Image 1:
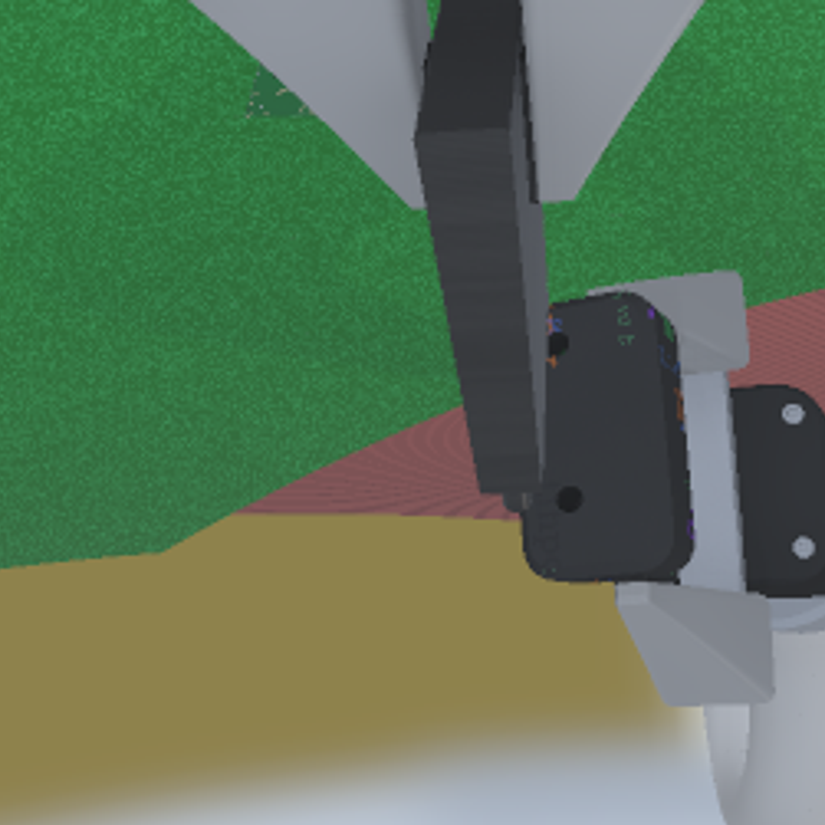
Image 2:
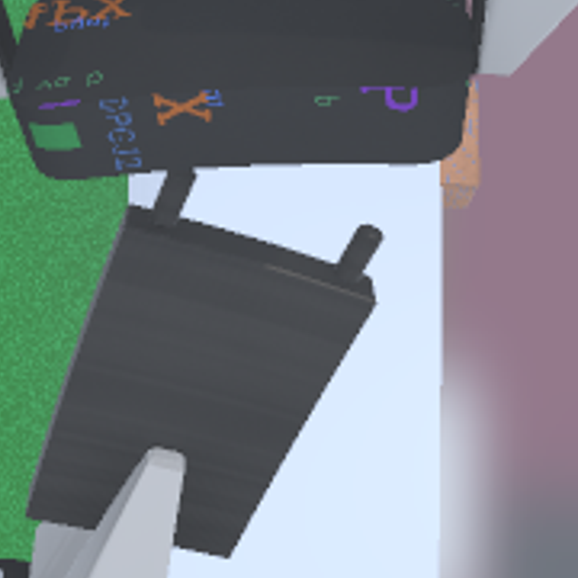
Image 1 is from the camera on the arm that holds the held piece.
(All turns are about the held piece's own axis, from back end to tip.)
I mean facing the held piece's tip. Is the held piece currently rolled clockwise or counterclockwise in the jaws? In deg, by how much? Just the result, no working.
0.0 degrees

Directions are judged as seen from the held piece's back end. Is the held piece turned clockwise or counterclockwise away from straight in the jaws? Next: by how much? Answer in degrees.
0.0 degrees

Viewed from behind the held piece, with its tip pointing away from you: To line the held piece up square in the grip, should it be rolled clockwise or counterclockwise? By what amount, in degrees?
0.0 degrees
